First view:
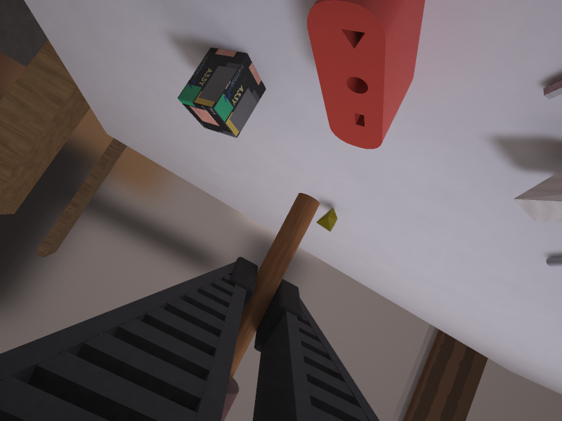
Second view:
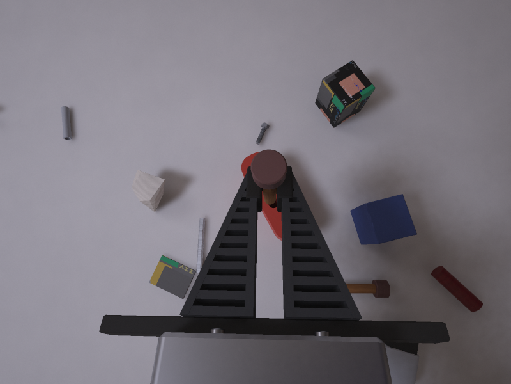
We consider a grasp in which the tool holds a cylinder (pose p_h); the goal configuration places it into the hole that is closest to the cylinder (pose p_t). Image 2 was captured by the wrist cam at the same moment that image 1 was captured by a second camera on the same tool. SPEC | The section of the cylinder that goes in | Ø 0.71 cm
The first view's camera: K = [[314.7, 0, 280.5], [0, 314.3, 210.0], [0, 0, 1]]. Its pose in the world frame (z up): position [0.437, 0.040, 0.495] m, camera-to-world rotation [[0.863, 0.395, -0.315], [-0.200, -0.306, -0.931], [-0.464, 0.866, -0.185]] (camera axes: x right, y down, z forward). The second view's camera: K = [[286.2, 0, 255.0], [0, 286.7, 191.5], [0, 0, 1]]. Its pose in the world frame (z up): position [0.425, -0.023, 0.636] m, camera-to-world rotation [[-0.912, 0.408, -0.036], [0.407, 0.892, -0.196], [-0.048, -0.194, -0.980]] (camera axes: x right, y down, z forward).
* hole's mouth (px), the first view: (357, 85)
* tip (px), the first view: (309, 198)
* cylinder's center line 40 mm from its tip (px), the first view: (245, 322)
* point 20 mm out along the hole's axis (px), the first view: (331, 133)
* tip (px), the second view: (269, 198)
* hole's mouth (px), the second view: (273, 202)
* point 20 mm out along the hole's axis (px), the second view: (273, 198)
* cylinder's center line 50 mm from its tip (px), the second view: (269, 176)
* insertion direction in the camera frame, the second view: [0.05, 0.19, 0.98]
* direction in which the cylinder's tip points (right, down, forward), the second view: [0.06, 0.20, 0.98]
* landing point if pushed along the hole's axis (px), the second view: (269, 208)
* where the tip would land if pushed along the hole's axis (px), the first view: (369, 83)
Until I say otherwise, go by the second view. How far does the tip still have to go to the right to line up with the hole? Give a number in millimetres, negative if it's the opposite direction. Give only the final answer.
3
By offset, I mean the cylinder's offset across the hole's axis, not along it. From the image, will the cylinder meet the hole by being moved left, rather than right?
No
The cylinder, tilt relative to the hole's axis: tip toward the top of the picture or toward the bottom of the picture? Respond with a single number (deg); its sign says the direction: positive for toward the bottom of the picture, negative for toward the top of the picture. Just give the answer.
0.5
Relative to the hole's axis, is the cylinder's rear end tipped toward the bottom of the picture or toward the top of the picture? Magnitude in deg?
up, 0.5°
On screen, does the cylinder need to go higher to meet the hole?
Yes
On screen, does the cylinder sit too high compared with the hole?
No
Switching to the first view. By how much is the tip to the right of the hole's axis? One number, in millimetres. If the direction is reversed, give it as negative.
3
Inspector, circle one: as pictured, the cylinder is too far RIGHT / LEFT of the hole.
Right
